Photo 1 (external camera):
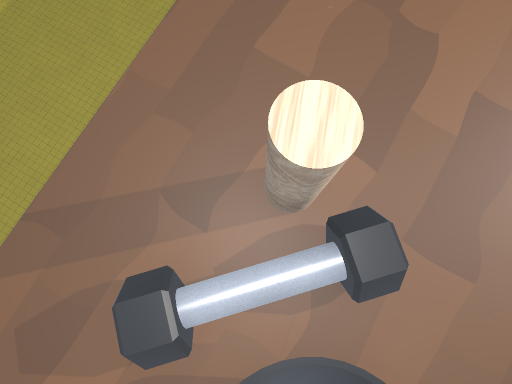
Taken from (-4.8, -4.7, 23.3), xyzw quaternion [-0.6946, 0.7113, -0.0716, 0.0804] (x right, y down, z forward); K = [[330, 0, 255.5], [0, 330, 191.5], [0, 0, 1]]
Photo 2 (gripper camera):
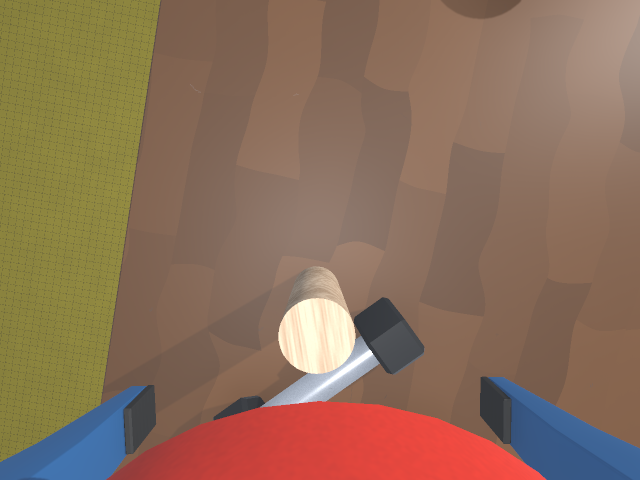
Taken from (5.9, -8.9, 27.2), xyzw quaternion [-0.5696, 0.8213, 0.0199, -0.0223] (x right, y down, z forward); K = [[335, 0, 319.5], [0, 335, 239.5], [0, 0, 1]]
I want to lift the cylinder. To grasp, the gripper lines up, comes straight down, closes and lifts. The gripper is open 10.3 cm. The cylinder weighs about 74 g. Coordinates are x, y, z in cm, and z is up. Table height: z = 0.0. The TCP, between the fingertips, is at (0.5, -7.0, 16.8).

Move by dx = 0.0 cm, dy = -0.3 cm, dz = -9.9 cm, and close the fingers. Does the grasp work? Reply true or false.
true
